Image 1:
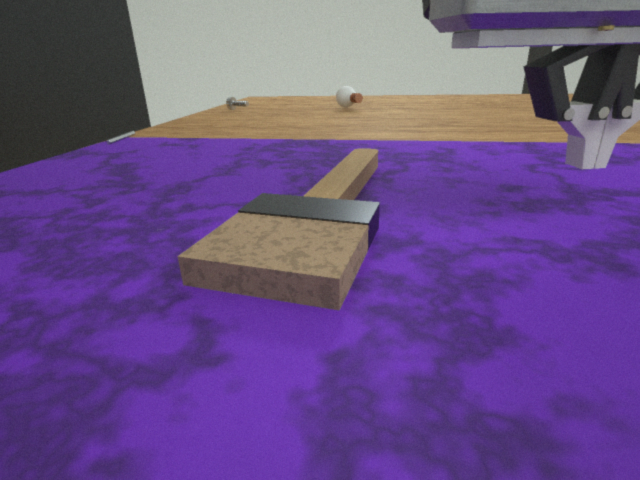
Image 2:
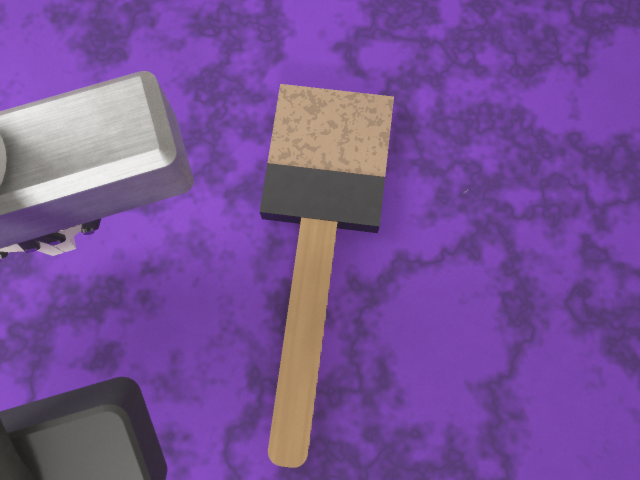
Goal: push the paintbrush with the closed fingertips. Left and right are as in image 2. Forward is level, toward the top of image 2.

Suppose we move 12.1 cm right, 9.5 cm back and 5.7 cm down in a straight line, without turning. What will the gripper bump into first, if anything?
The table
